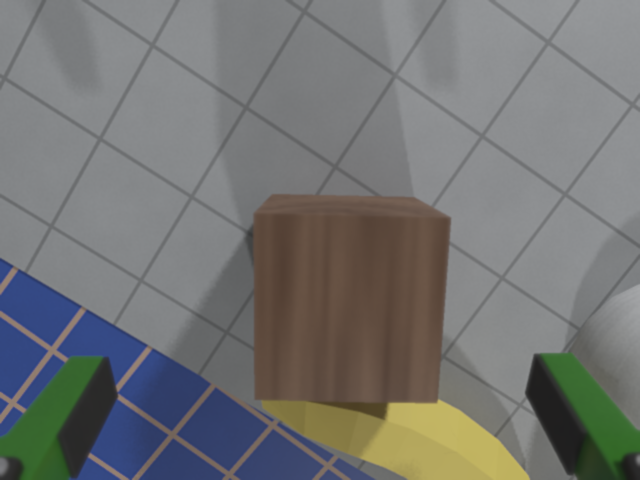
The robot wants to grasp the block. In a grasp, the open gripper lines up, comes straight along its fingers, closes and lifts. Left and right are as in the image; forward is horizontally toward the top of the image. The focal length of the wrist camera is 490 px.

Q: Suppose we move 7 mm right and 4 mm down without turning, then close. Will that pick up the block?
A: No

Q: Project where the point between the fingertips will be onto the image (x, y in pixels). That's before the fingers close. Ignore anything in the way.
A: (347, 366)

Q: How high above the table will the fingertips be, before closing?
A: 53 mm

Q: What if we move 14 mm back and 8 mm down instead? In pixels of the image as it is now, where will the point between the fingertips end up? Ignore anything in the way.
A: (321, 409)

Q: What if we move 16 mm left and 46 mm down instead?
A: (272, 311)

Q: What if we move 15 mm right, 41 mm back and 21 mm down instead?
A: (369, 470)

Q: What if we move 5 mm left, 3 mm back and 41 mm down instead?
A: (304, 324)
